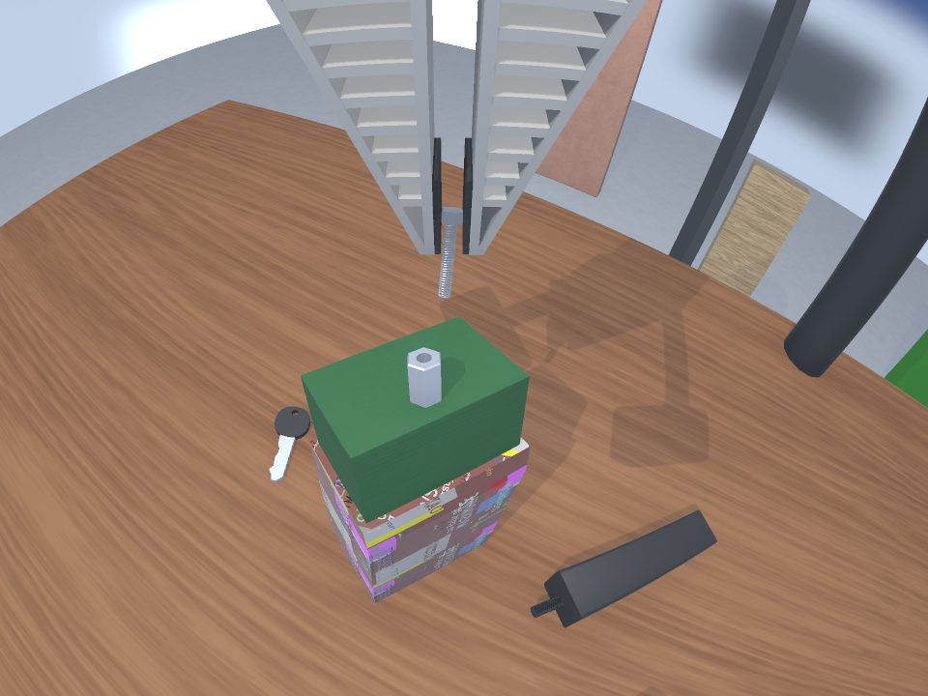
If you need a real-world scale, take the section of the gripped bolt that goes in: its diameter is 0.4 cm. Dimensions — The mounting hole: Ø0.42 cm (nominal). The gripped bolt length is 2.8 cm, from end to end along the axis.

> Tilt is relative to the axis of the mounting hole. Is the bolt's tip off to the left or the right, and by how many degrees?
The left, 5°
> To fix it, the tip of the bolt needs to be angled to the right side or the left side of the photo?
It needs to be angled to the right side.
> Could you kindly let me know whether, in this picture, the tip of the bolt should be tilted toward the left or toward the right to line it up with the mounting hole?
The tip should be tilted toward the right.
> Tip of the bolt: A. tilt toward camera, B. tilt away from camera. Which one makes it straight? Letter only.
B
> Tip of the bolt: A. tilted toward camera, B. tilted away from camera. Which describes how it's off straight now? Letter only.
A
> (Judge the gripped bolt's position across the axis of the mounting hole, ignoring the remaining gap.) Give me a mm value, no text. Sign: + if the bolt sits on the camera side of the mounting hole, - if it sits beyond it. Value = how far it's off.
-26.9
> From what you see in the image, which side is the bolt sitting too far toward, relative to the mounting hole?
The right
